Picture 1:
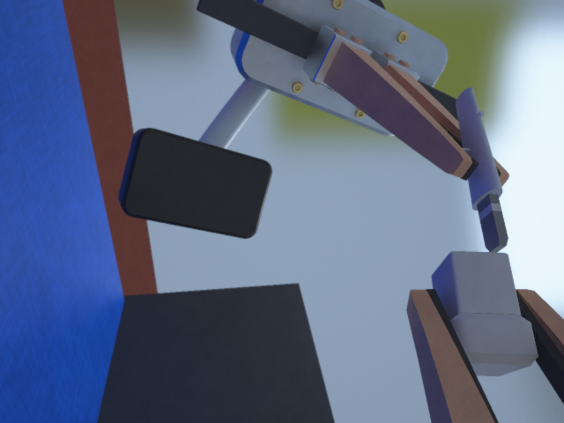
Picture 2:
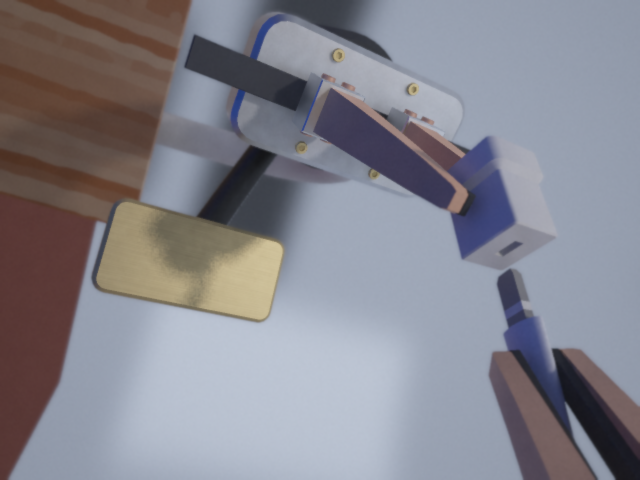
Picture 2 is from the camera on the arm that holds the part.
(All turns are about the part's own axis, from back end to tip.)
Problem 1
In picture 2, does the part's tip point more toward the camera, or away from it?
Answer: Away
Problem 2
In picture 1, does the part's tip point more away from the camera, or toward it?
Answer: Toward
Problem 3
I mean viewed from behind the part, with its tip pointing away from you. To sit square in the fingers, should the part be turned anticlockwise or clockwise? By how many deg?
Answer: Anticlockwise, 21 degrees
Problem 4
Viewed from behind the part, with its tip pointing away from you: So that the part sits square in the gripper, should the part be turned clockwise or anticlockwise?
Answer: Anticlockwise
